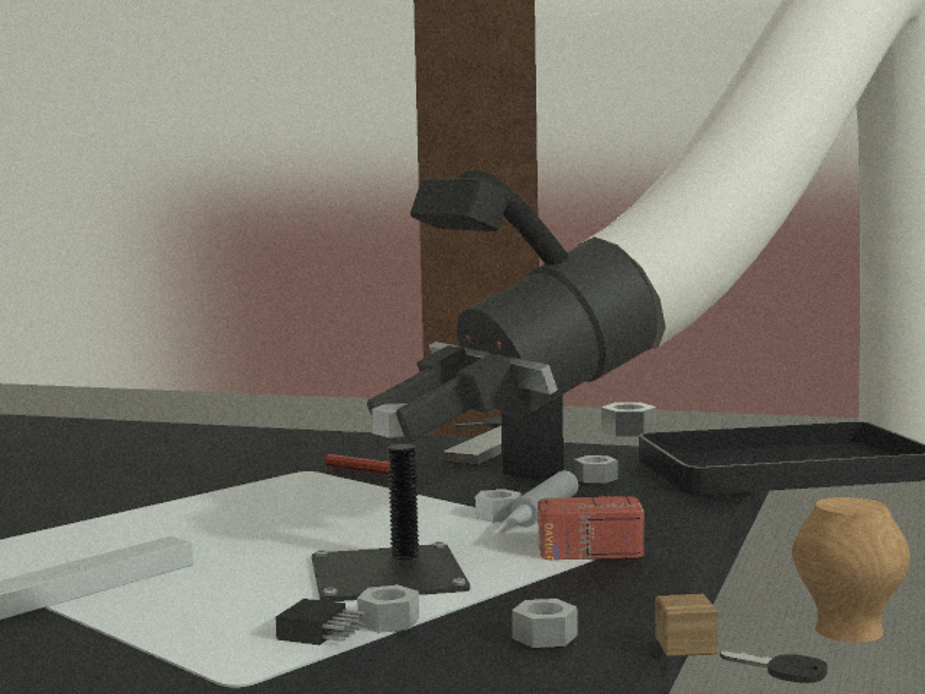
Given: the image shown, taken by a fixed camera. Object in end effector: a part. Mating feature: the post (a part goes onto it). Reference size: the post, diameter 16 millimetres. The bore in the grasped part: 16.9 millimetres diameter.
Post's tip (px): (401, 446)
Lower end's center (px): (400, 432)
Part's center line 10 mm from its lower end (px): (399, 414)
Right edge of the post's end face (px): (415, 446)
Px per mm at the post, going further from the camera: 0.4
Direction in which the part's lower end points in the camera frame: [0.02, 0.99, 0.13]
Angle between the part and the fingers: 69 degrees
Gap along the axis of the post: 8 mm
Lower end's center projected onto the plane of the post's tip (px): (400, 446)
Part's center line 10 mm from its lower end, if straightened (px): (399, 414)

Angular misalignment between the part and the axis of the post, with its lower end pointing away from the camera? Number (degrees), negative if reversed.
0

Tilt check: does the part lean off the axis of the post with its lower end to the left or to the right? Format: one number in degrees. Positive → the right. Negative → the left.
0

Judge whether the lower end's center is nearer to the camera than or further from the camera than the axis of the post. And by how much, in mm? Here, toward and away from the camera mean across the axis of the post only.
Hard to tell from this view: somewhere between 10 mm nearer and 7 mm further. A closer look or another angle would help.
